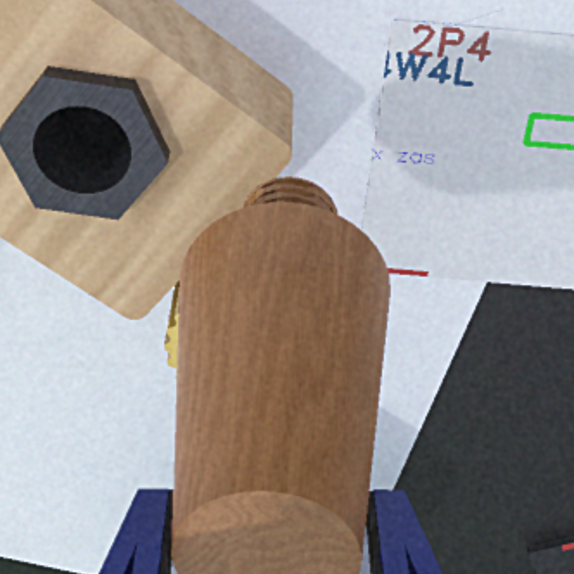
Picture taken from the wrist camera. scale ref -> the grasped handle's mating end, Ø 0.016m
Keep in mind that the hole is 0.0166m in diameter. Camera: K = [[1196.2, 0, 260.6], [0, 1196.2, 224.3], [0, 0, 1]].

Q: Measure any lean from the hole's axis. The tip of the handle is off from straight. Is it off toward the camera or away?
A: toward
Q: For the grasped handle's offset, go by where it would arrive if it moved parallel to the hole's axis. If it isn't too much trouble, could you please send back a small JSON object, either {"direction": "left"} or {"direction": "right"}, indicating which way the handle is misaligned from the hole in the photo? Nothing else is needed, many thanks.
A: {"direction": "right"}
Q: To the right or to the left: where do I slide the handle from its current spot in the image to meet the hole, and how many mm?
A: To the left, 35 mm
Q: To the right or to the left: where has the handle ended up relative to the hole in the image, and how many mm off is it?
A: To the right, 35 mm
